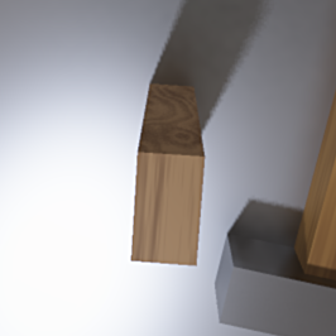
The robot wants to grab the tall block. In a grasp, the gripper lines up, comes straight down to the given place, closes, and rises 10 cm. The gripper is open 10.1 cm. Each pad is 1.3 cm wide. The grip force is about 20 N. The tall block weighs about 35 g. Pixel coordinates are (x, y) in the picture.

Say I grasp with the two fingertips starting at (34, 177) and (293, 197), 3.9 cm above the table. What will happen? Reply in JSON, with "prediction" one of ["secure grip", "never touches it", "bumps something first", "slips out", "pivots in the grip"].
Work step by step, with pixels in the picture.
Way in: clear.
The fingers overlap it by 4.3 cm from their tips.
Width at the pads: 1.9 cm
Once gripped, the pads press on it head-on.
Weight: about 35 g
Center of mass: (168, 156), 1.4 cm horizontally from the middle of where it's gripped
The pads can hold that.
Answer: {"prediction": "secure grip"}
